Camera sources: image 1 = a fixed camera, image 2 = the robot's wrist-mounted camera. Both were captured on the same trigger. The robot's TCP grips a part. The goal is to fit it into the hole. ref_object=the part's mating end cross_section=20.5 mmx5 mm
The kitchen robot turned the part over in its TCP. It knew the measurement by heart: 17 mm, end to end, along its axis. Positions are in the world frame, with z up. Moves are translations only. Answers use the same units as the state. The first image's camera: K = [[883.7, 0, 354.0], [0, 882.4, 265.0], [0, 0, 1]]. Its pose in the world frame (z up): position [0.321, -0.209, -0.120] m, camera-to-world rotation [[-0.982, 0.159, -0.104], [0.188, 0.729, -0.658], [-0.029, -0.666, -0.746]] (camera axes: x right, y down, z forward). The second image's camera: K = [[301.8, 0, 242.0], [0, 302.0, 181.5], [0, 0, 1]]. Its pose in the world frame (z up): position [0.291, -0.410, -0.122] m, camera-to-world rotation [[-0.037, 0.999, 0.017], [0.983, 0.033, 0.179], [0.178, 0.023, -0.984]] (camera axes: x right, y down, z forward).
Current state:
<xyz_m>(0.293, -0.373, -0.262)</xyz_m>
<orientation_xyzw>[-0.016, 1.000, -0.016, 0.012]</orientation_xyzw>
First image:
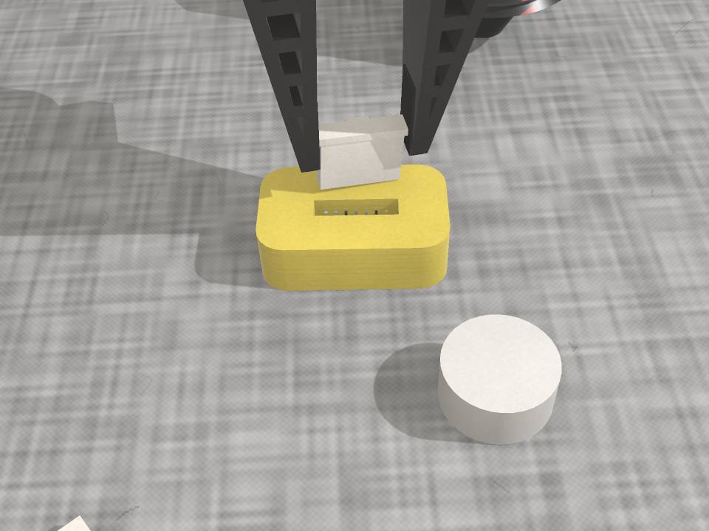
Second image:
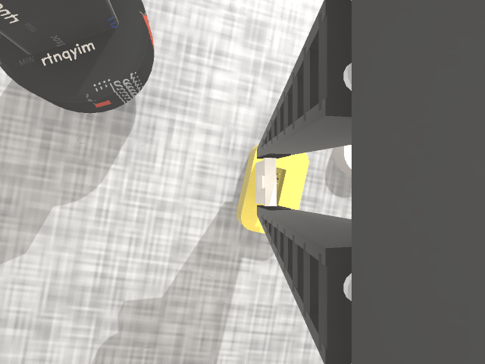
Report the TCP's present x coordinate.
0.293
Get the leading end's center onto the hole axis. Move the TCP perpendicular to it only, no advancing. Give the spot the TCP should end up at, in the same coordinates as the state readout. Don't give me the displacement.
(0.295, -0.364, -0.262)
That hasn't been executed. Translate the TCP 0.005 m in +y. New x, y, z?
(0.293, -0.368, -0.262)
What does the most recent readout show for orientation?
[-0.016, 1.000, -0.016, 0.012]
